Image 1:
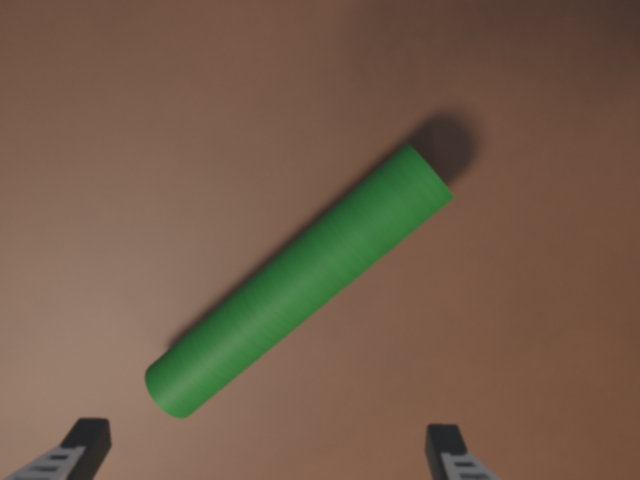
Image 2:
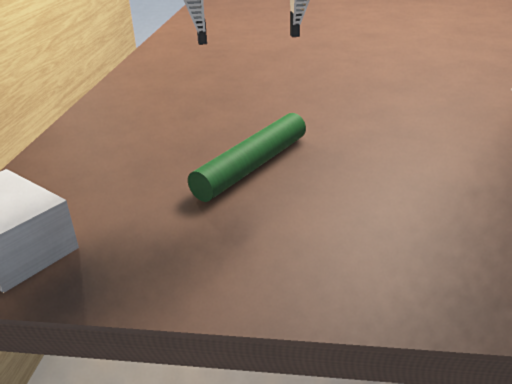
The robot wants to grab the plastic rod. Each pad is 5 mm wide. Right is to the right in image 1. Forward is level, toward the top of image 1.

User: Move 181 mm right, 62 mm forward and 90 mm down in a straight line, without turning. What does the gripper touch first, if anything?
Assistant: The block
